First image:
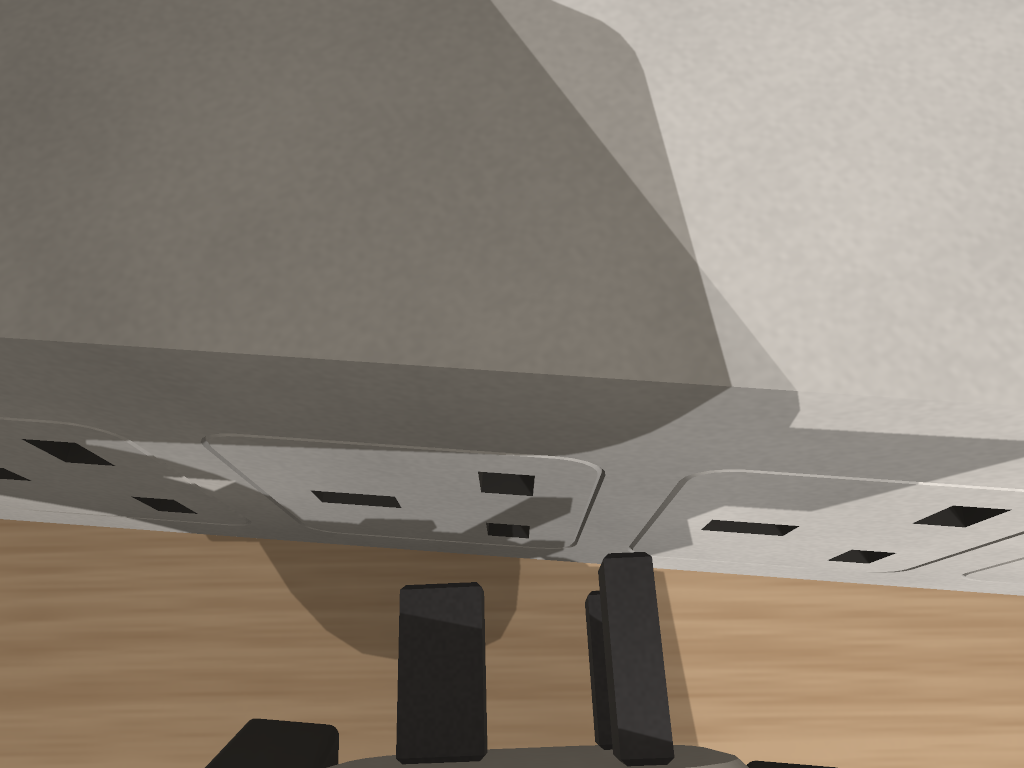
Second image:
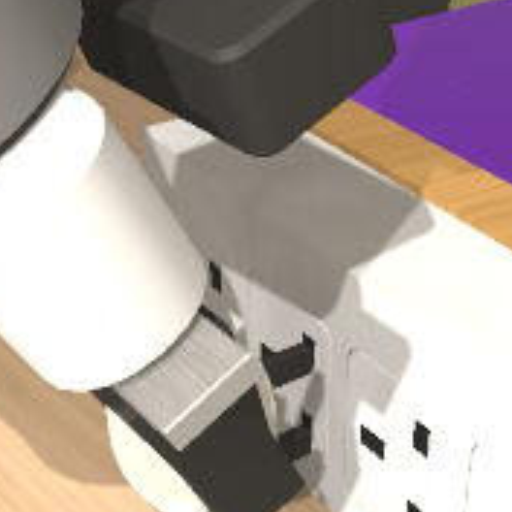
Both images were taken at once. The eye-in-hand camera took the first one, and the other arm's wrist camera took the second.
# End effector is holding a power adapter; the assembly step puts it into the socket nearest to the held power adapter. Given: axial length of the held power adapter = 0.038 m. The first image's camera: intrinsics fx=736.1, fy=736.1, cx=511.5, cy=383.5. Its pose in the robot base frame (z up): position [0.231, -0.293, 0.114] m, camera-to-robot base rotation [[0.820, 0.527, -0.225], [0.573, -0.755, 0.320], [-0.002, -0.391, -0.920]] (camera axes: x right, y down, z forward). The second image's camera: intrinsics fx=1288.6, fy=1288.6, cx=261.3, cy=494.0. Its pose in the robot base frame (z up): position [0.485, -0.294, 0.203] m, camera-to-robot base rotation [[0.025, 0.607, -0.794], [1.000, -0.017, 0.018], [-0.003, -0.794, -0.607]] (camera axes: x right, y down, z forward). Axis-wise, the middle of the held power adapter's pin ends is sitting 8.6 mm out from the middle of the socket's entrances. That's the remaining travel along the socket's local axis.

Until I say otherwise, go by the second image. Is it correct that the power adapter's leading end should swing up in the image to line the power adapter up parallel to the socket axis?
No
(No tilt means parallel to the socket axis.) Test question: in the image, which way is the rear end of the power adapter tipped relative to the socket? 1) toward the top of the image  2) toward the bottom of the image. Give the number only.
2
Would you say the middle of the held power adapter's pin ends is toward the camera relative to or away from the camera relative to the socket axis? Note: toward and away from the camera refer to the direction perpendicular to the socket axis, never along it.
Toward
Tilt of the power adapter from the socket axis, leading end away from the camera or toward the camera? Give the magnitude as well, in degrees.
Away, 5 degrees
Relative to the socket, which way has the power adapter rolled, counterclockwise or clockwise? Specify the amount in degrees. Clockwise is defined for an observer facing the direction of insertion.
Counterclockwise, 2 degrees
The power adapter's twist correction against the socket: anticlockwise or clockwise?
The twist correction is clockwise.
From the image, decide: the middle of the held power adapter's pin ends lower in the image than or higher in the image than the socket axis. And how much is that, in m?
Lower, 0.0022 m
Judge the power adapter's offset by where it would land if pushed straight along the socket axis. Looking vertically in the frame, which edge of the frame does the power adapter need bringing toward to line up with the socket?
The top edge
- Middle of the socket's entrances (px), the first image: (423, 504)
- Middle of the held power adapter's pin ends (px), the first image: (517, 582)
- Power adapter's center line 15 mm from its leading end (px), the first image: (523, 748)
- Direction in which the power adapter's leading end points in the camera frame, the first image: [-0.04, -0.92, 0.40]
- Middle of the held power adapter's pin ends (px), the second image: (282, 382)
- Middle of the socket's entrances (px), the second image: (286, 371)
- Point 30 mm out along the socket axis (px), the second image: (181, 407)
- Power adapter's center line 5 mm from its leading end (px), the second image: (265, 389)
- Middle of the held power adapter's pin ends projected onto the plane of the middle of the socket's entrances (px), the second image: (311, 372)
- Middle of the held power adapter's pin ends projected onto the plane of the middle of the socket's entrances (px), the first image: (523, 499)
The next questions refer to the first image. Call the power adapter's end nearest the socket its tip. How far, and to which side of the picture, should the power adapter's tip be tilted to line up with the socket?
6° to the right
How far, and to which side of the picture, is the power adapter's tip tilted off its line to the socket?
6° to the left
